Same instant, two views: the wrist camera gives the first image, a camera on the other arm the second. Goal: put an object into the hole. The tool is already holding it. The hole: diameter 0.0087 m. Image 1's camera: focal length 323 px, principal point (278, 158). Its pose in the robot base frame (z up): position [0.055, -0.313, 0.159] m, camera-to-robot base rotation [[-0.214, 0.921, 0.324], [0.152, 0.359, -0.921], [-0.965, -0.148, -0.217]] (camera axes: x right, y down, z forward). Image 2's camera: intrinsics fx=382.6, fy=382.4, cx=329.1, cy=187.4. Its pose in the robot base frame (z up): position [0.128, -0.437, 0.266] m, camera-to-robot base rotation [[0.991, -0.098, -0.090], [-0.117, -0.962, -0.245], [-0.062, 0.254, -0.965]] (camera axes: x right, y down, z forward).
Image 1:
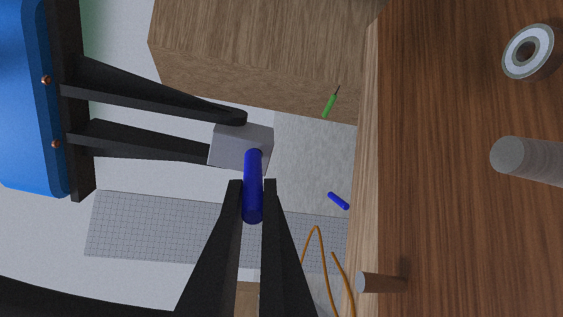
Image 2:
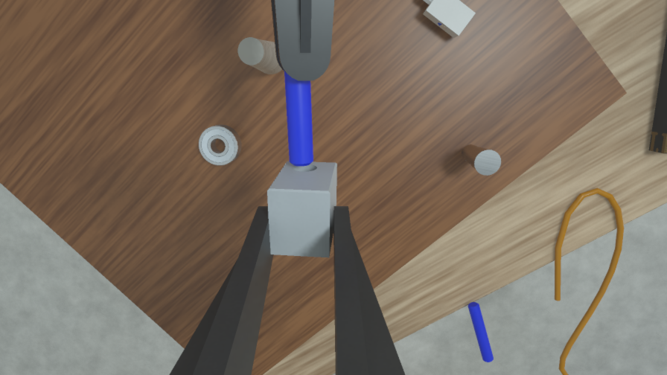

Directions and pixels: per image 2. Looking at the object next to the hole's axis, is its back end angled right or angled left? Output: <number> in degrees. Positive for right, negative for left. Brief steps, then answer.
Tip at (301, 164)
20 mm back along its center line: (298, 105)
If it were straight, that would be at (300, 105)
The difference has a component of 1.9 px left
At about 3.05 px/mm, that's 1.9 / 3.05 = 0.6 mm
Its back end leans asin(0.6 / 20) = 2° that way, so its tip points right
Final answer: -2
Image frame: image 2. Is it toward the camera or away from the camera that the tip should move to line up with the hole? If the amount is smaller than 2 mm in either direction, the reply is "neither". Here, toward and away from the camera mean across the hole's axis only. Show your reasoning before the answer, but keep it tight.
Image 2: tip at (301, 164), hole at (304, 167)
Image 1: tip at (252, 155), hole at (254, 155)
Let g be the gap along the axis, d the offset away from image 2's camera, and s the offset to the right in image 2
s ≈ -1.0 mm
In image 2 it looks 1.3 mm out along the axis: 0.95 g + 0.3 d = 1.3
In image 1 it looks -0.8 mm across the axis (right is positive): 1.0 d + 0.01 s = -0.8
Solving: g = 1.6 mm, d = -0.8 mm
Final answer: neither
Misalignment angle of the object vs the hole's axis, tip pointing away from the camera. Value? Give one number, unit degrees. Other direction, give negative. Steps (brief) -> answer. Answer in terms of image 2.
If it were straight, the object would be seen about 73° from end-on
It's seen about 76° from end-on
Its back end leans 76 - 73 = 3° away from the camera, so its tip points toward the camera
Final answer: -3
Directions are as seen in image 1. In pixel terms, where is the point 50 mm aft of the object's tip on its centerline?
(253, 216)
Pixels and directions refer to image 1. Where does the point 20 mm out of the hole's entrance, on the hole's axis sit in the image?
(252, 176)
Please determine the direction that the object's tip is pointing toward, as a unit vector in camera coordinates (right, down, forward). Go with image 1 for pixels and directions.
[-0.07, -0.44, 0.90]
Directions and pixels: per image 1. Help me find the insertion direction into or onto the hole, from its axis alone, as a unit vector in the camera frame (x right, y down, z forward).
[-0.02, -0.46, 0.89]
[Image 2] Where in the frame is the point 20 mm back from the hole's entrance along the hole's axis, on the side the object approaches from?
(303, 110)
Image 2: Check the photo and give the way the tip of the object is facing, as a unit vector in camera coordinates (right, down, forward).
[0.02, 0.95, 0.31]
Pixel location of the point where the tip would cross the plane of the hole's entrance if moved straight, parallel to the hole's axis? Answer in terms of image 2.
(301, 168)
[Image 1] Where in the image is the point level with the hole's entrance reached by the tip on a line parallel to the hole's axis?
(253, 153)
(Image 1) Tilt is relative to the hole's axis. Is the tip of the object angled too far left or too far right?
Too far left
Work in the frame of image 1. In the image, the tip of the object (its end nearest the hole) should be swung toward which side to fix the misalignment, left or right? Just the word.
right
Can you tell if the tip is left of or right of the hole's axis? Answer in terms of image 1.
Left
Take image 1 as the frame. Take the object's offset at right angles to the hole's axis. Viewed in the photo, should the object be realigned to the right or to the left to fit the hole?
Right
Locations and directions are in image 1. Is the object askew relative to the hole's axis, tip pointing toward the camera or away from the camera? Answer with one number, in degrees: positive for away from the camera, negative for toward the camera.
2
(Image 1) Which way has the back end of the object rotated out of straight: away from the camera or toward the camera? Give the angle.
Toward the camera, 2°
